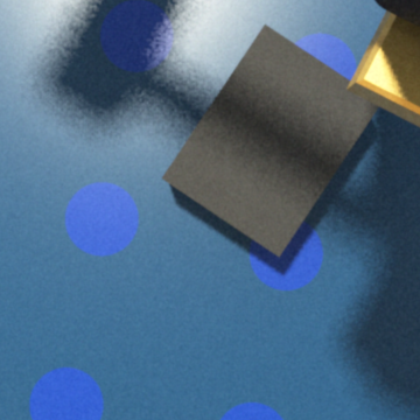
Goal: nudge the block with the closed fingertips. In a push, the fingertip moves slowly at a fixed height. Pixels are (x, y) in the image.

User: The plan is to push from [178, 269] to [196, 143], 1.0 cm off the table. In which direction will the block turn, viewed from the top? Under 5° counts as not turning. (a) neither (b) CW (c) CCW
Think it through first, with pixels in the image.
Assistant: In the image, it goes mostly up.
The center of mass is at [269, 142].
The push's line passes left of the center of mass.
Pushing up, left of the center of mass, turns it clockwise.
Answer: b
